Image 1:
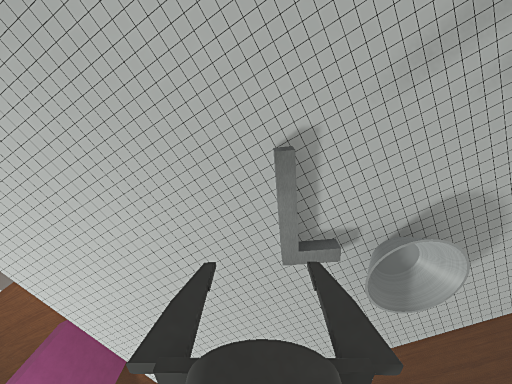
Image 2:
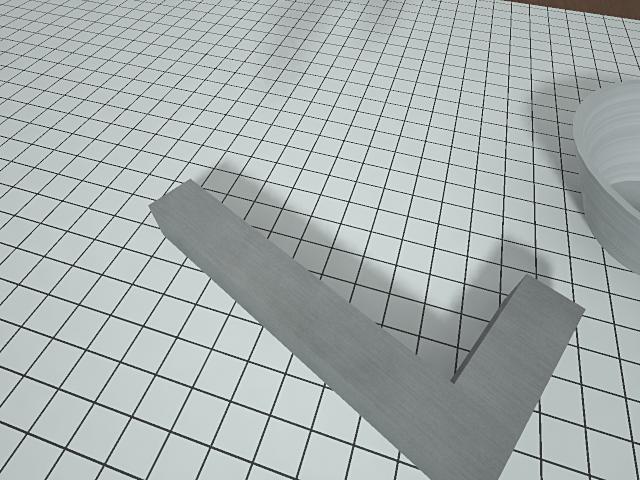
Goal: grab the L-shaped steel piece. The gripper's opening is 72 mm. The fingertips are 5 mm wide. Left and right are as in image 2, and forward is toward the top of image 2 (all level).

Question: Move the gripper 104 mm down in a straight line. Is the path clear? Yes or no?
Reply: No
